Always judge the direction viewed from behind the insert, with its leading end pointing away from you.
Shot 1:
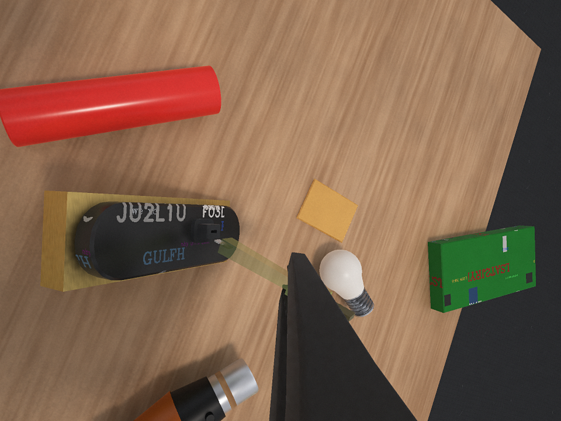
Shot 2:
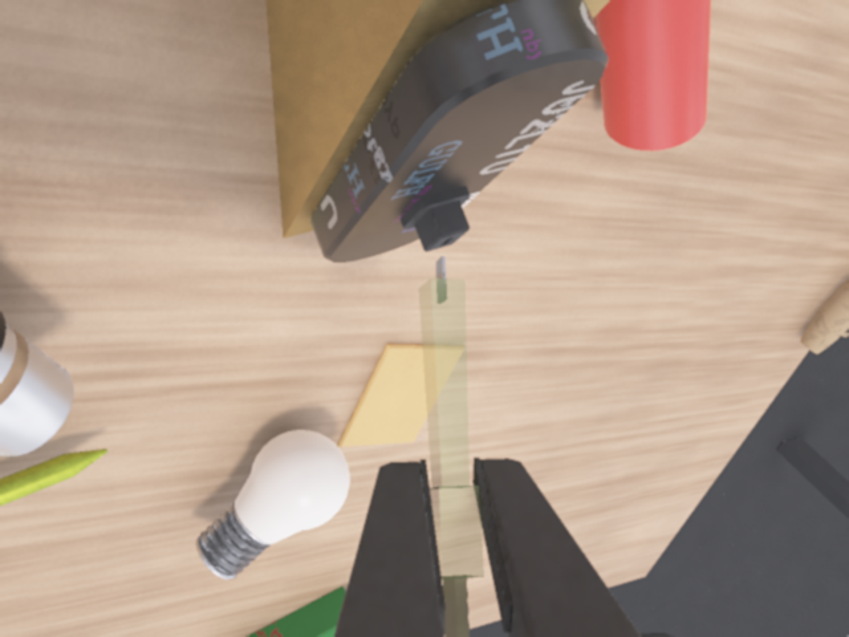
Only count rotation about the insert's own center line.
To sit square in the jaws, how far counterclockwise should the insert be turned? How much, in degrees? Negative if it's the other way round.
14.1
